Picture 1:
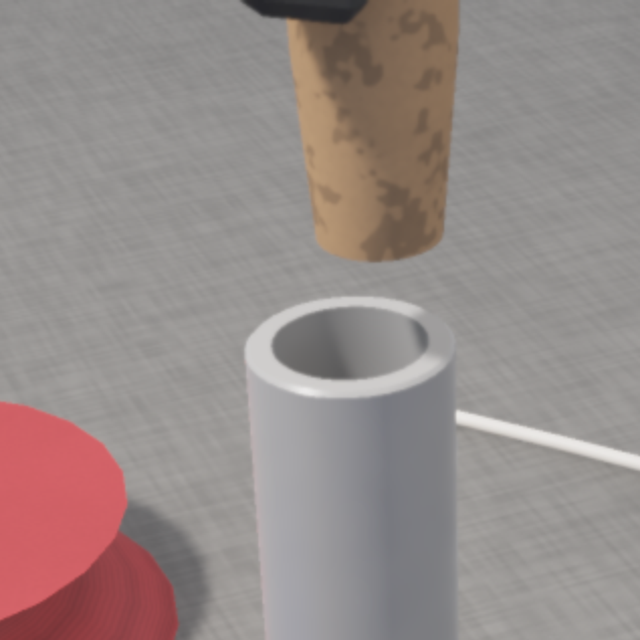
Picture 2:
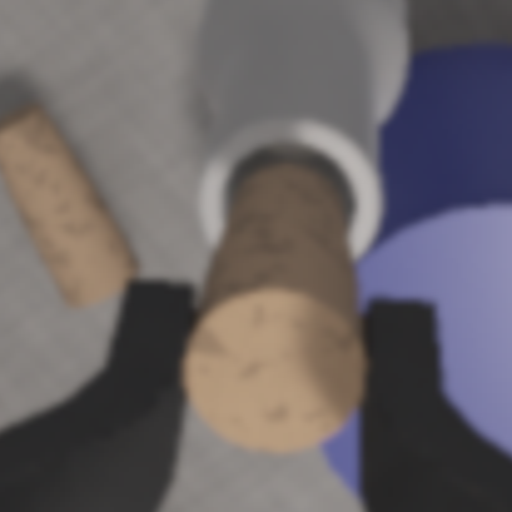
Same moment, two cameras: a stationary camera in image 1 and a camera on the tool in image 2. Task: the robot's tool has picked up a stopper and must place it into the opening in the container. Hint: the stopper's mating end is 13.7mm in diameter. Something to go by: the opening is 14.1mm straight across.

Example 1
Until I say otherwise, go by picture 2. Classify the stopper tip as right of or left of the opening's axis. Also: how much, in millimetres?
0 mm
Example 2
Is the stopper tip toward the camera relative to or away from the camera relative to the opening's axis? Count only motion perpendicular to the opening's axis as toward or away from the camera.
Toward
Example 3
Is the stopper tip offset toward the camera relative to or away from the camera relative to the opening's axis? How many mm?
3 mm toward
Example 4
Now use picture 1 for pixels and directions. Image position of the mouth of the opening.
[349, 342]
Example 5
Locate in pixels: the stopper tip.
[379, 233]
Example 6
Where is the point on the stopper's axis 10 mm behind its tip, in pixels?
[376, 121]
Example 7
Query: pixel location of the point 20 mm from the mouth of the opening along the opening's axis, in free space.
[341, 127]
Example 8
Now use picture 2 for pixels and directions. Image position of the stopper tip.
[287, 217]
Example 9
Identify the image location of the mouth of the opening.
[288, 205]
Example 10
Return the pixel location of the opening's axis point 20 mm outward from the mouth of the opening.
[281, 287]
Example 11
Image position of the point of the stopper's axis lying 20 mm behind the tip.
[280, 305]
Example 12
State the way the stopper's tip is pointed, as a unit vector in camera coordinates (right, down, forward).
[0.03, -0.41, 0.91]
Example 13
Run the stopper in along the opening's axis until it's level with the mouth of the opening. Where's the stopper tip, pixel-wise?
[290, 177]
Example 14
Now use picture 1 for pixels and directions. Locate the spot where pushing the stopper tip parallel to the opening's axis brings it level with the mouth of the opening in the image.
[383, 347]
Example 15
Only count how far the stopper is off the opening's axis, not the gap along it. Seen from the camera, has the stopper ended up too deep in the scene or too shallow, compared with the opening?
Too shallow
